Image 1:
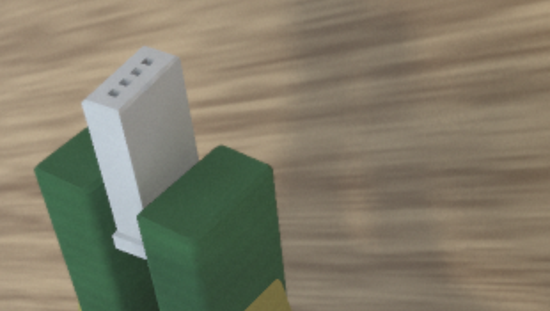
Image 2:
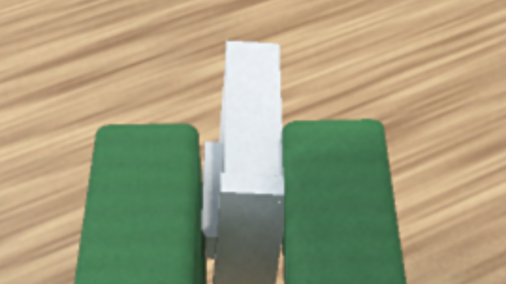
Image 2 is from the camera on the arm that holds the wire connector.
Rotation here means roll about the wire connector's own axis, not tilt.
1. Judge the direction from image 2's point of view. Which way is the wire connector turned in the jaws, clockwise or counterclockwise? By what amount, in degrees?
Clockwise, 6 degrees
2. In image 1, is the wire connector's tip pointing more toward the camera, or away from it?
Toward
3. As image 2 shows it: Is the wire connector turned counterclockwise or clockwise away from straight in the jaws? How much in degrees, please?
Clockwise, 6 degrees
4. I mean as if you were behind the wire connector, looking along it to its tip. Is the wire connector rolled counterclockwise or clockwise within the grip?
Clockwise
